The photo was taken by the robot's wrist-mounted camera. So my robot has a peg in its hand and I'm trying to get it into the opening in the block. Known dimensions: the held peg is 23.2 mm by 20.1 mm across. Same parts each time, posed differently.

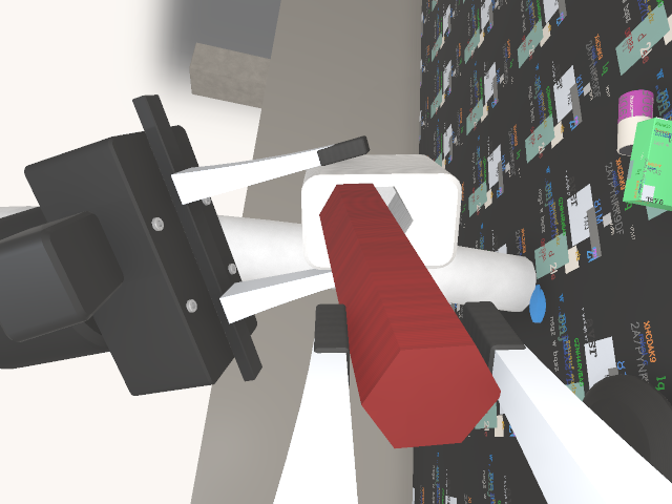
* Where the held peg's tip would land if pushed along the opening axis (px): [353, 211]

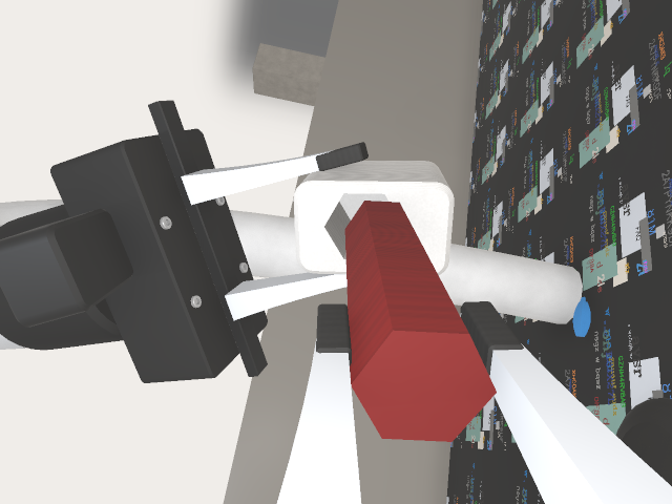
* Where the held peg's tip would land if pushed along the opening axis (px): [379, 229]

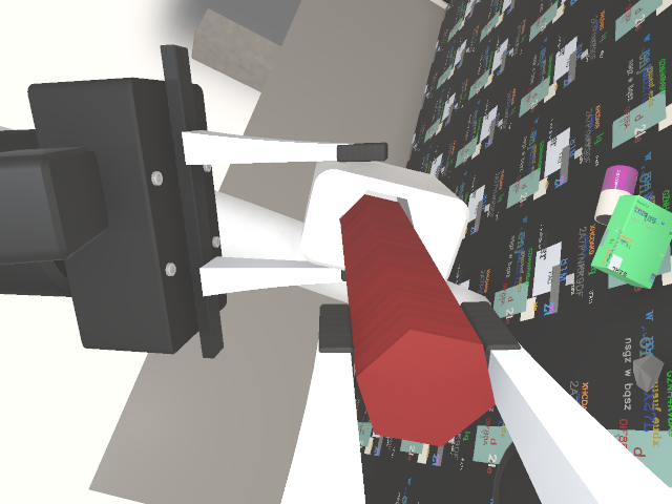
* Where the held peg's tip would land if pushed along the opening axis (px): [373, 226]

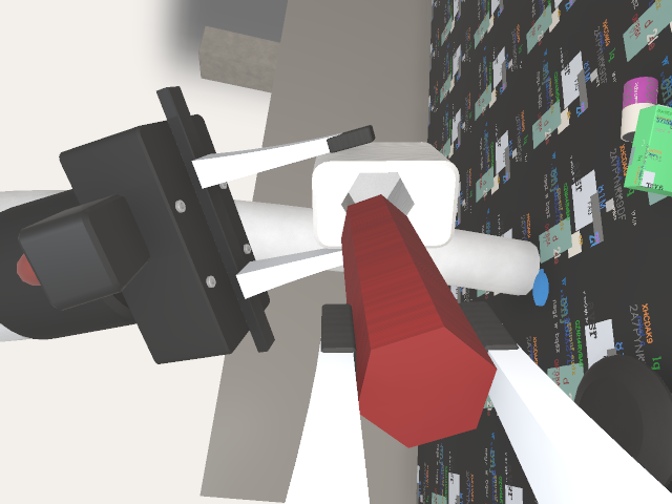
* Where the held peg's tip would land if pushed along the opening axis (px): [370, 212]
